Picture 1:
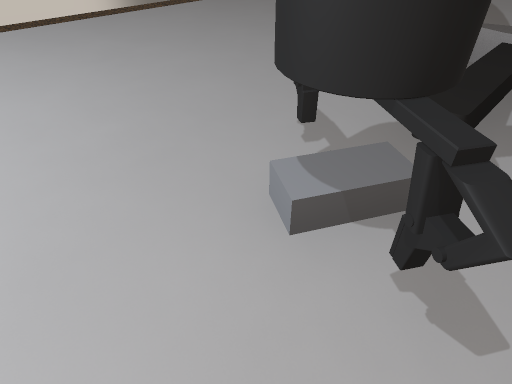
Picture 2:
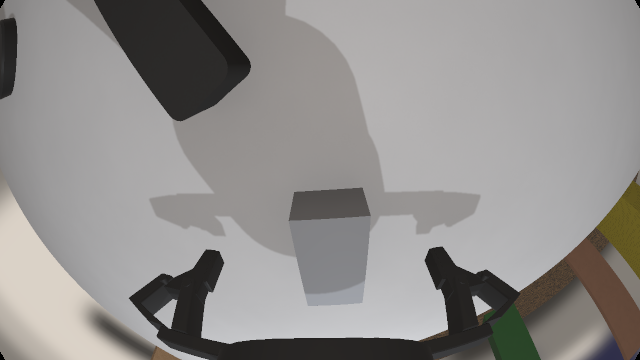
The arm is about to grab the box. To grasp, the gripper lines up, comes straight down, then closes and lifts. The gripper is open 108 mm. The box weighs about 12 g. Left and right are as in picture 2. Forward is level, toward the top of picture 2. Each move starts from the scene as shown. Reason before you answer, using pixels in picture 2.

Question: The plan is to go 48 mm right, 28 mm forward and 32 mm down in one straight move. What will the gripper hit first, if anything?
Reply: Path of the gripper's tip: (324, 261) to (410, 180)
Height above the table: 16 mm to -16 mm
After 33 mm, a finger hits the table at (464, 206).
Answer: The table

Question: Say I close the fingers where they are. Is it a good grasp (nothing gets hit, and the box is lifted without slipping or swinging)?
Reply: Open fingertips: (222, 256) and (426, 254)
Their height above the table: 16 mm
Way in: clear.
The fingers overlap it by 6 mm from their tips.
Width at the pads: 32 mm
Once gripped, the pads press on it head-on.
Weight: about 12 g
Center of mass: (332, 255), 2 mm horizontally from the middle of where it's gripped
The pads can hold that.
Answer: Yes.
